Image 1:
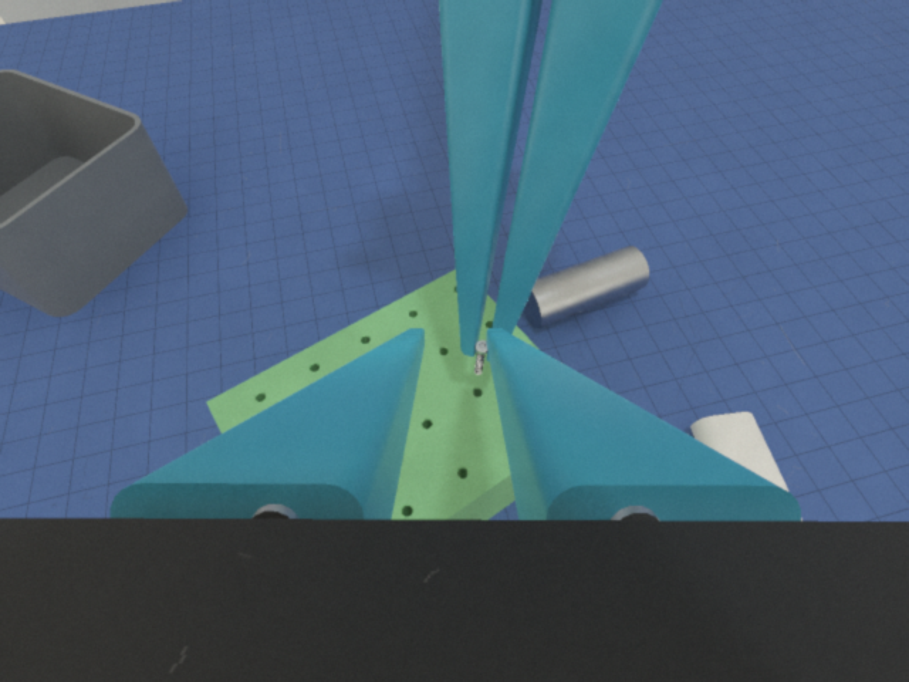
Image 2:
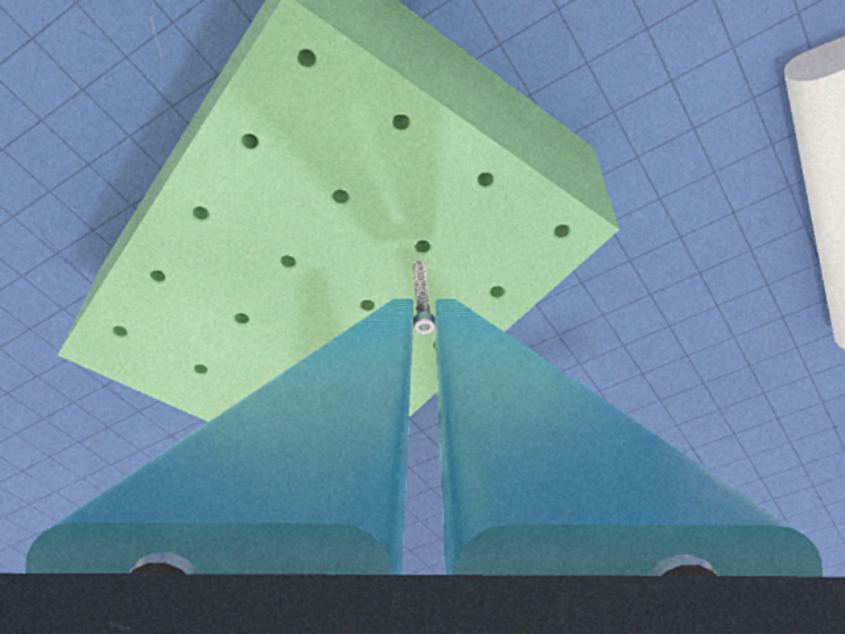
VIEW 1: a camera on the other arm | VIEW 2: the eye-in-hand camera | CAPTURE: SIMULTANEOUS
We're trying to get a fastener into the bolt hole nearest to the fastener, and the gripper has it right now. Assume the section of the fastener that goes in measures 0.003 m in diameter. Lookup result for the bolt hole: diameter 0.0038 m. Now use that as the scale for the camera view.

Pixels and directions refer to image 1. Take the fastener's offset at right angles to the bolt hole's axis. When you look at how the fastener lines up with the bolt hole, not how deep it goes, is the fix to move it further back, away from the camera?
No
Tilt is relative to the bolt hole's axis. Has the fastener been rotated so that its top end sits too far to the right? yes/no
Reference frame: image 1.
yes
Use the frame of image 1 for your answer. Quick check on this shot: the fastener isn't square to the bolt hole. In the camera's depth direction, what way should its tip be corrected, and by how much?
Toward the camera, 4°
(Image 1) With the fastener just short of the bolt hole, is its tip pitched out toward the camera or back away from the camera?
Back away from the camera
